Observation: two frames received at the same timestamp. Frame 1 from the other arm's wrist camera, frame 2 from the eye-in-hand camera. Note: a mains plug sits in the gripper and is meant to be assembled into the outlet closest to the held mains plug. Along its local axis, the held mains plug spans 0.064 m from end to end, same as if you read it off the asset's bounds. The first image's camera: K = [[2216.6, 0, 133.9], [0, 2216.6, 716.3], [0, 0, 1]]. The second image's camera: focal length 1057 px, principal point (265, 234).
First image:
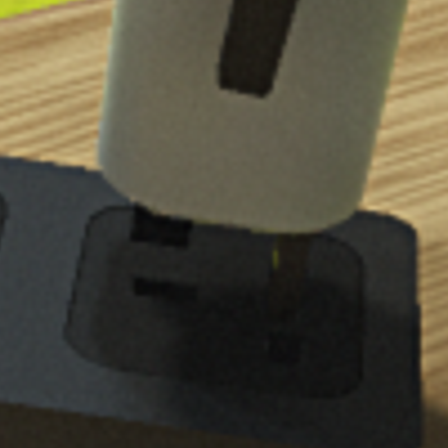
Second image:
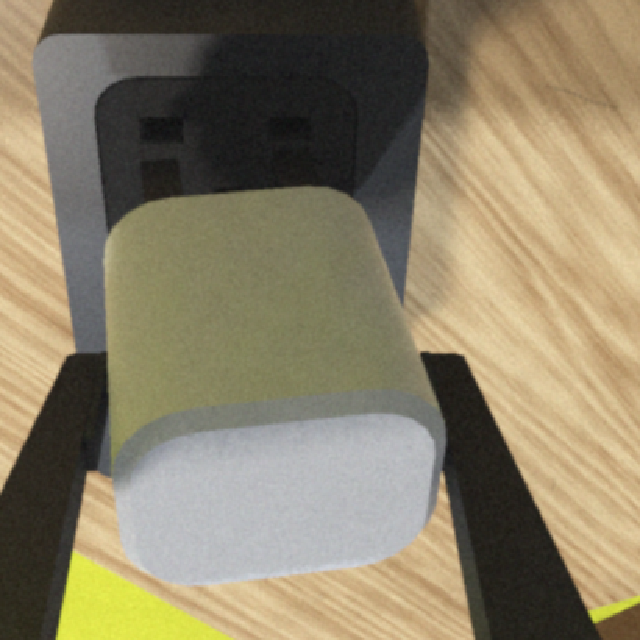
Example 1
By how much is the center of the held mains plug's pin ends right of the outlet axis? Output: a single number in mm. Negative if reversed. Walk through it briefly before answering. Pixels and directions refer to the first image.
Tip at (214, 246), outlet at (220, 296)
Gap along the axis ≈ 7.4 mm
Pushed straight in, it lands at (207, 294)
Its miss has a component of 13.3 px left
Scale that way ≈ 7.28 px/mm
Offset = 13.3 / 7.28 = 1.8 mm
So: -1.8

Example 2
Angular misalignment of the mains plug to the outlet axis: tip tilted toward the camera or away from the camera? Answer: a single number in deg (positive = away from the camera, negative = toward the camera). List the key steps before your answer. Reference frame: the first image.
Tip at (214, 246)
20 mm back along its center line: (237, 120)
If it were straight, that would be at (237, 109)
The difference has a component of 9.7 px toward the camera
At about 3.42 px/mm, that's 9.7 / 3.42 = 2.8 mm
Its rear end leans asin(2.8 / 20) = 8° that way, so its tip points away from the camera
So: +8
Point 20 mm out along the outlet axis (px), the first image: (242, 164)
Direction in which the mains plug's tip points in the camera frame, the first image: [-0.11, 0.65, 0.75]
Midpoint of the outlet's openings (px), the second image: (227, 175)
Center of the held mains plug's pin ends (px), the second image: (226, 208)
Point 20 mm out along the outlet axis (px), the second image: (224, 245)
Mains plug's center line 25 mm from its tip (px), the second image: (244, 302)
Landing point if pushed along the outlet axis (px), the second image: (227, 184)
